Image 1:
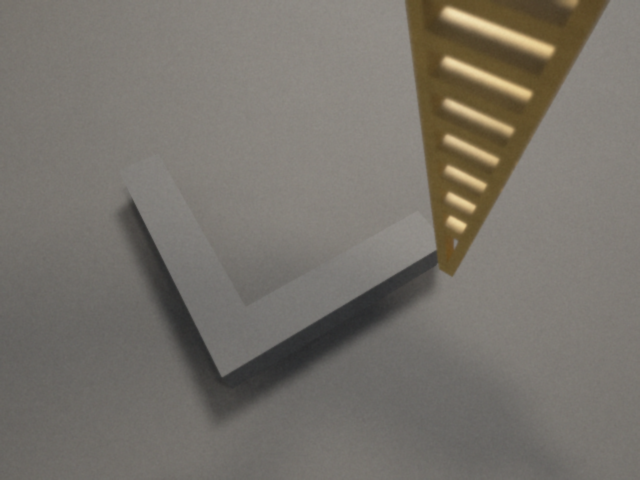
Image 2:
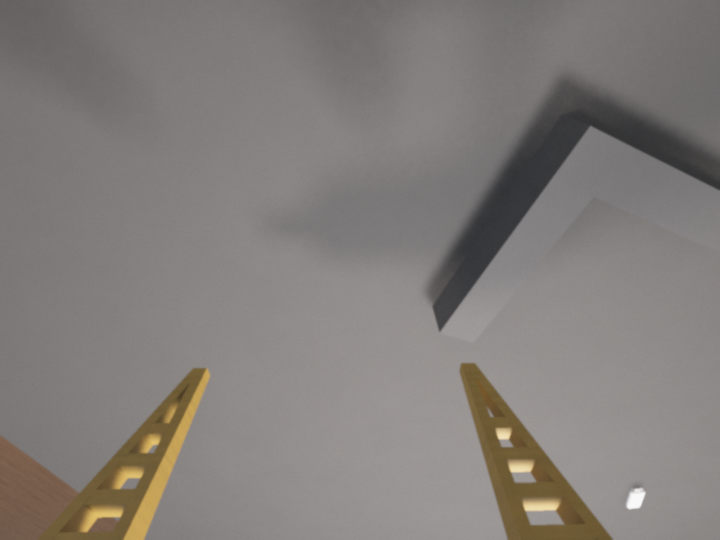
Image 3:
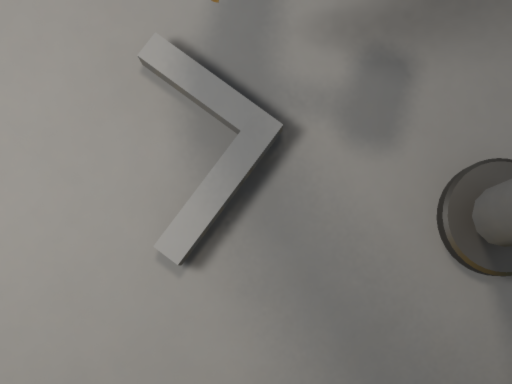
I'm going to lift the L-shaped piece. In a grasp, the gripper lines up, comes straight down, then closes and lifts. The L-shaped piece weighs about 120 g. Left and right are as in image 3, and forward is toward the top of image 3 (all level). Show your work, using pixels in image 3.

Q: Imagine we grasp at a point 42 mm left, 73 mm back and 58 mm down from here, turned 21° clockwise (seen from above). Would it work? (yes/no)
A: Open fingertips: (146, 113) and (211, 22)
Their height above the table: 34 mm
Way in: clear.
Between the pads: nothing. They close 10 mm short of it.
Answer: no
